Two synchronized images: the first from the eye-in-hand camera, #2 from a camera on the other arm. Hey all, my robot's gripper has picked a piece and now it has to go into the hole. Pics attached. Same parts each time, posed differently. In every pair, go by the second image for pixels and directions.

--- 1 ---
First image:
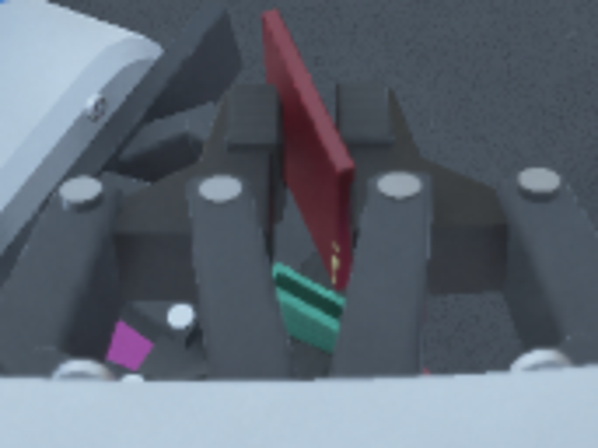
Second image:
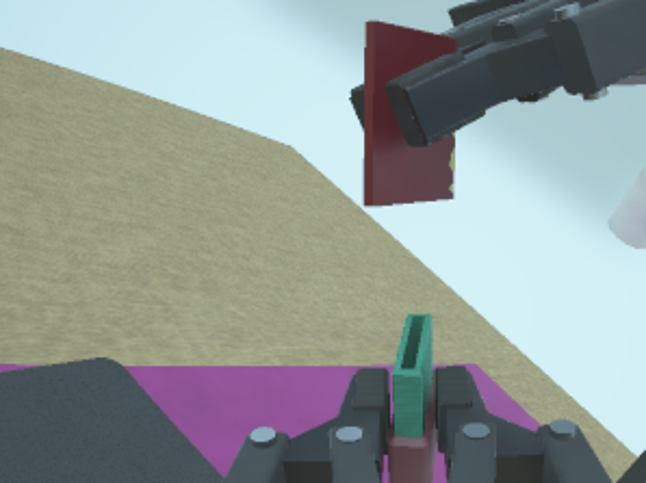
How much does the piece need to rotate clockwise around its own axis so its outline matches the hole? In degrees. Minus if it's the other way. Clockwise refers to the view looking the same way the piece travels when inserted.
-33
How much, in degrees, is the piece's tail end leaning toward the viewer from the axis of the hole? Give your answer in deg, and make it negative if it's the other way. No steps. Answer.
-9
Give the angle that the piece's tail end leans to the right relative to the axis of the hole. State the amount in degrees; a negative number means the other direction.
+1
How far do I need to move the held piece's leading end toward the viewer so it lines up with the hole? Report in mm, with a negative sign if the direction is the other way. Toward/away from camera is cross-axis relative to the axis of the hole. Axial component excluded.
-0.1
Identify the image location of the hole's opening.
(413, 340)
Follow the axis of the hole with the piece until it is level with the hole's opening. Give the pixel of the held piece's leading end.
(414, 340)
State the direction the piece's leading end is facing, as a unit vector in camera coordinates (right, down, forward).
[-0.01, 0.97, 0.24]
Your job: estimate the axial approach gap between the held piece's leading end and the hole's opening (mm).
28.0 mm

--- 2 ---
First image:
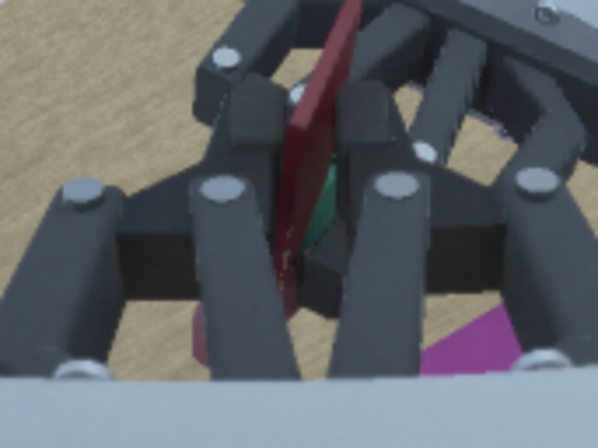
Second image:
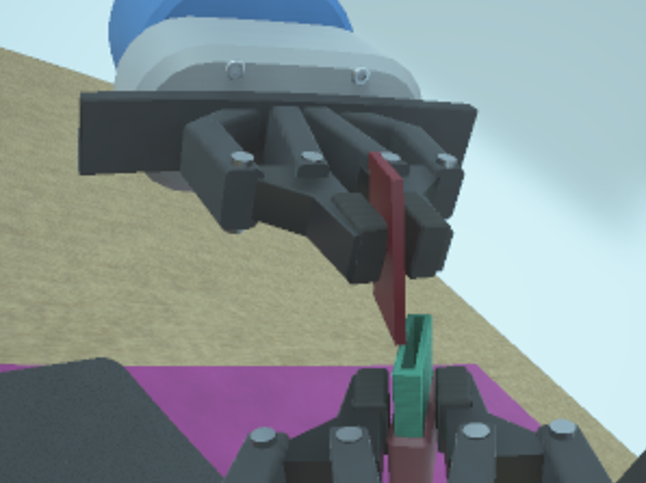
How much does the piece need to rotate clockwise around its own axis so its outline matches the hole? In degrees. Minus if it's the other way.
+18
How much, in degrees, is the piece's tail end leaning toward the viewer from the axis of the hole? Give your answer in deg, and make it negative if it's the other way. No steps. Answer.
+3
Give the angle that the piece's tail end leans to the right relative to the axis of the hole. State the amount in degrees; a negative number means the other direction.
0
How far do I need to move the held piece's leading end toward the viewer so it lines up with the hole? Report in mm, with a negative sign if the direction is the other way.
+4.8
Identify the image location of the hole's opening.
(413, 340)
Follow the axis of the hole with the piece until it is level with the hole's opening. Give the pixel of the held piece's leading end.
(388, 331)
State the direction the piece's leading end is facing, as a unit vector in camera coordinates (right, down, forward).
[-0.01, 0.90, 0.43]
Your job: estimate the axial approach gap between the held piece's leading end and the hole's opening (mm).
2.8 mm
